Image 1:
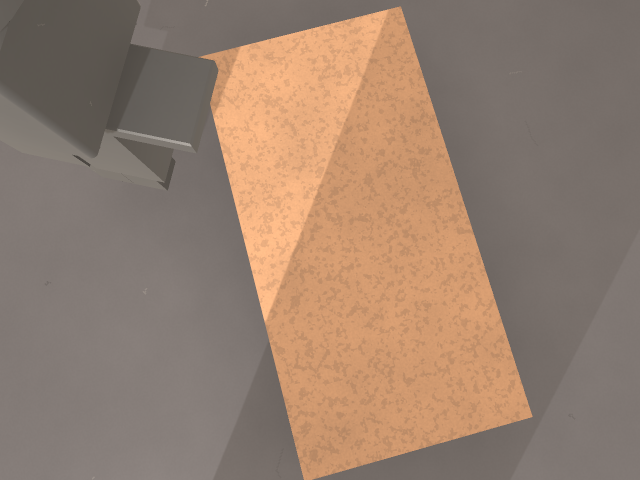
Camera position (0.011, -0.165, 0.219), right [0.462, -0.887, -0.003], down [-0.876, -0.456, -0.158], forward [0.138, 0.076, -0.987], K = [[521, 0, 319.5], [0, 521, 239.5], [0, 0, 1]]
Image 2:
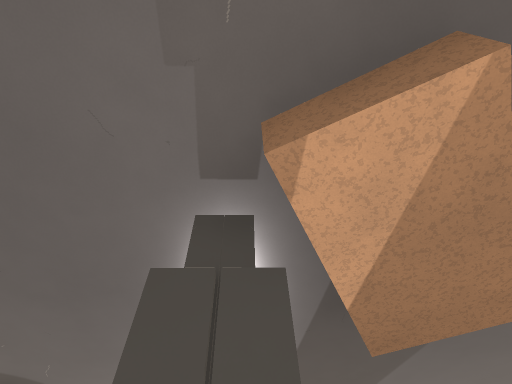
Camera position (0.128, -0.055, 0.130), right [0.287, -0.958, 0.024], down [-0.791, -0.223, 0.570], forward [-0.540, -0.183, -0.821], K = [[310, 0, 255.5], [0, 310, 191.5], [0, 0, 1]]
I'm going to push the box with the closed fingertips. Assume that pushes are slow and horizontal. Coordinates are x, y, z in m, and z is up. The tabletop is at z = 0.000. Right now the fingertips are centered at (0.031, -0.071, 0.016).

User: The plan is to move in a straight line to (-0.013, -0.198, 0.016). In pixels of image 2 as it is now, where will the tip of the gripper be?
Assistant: (404, 316)

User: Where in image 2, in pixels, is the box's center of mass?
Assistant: (403, 235)

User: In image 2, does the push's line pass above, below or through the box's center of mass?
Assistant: Below it

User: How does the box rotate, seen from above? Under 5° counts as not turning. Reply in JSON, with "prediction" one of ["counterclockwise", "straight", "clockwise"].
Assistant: {"prediction": "counterclockwise"}

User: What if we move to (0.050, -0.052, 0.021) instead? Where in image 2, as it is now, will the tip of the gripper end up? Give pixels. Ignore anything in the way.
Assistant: (190, 190)
